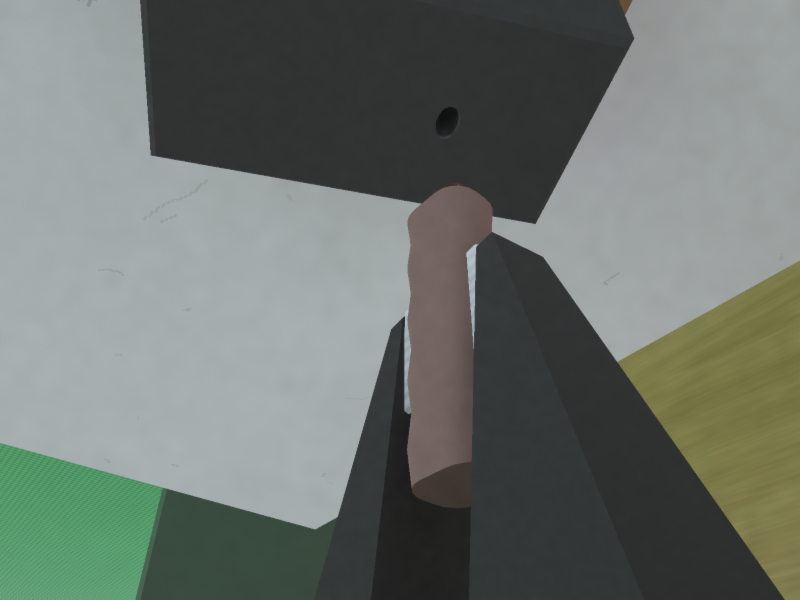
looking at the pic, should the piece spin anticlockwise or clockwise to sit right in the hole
anticlockwise

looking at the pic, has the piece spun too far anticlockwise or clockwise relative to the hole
clockwise

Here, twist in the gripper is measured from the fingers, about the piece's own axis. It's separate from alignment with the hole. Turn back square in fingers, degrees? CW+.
-9°

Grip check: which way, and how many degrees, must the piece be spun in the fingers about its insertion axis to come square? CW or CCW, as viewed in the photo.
CCW 9°

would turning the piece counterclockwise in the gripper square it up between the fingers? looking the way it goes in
yes

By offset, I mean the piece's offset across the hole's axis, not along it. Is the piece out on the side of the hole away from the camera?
No

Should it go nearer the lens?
No
